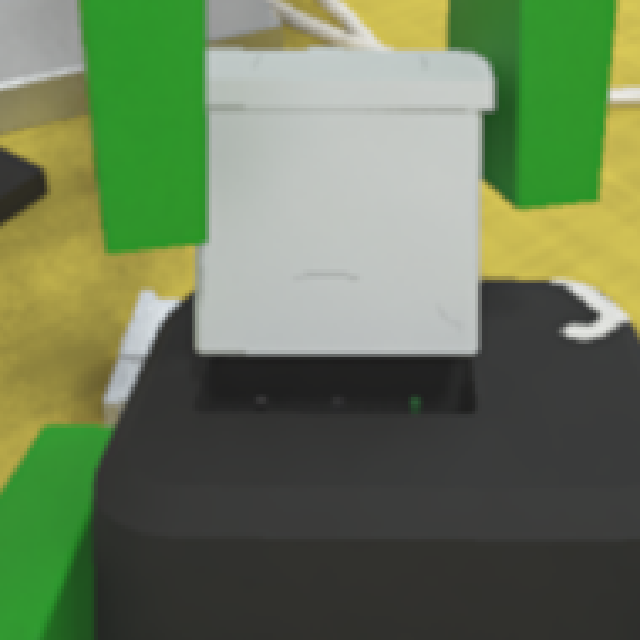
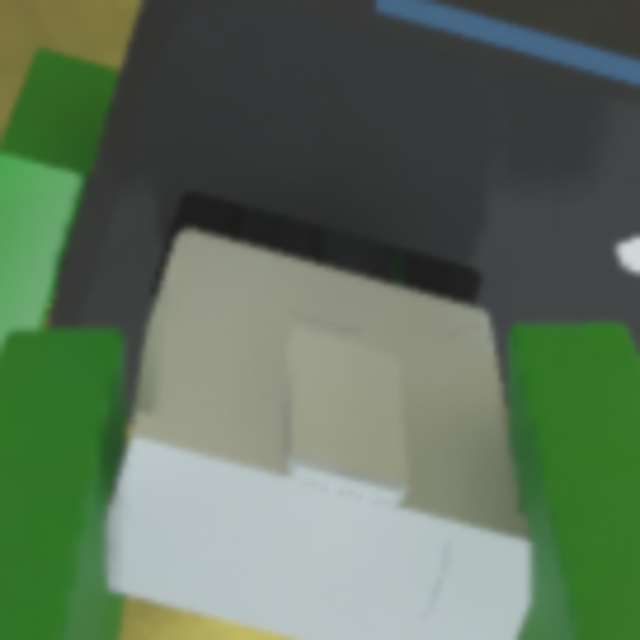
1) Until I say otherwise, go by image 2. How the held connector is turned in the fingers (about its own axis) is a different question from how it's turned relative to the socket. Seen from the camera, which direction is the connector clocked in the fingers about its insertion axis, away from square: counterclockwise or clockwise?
clockwise
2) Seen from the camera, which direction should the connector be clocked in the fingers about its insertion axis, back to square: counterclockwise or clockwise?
counterclockwise
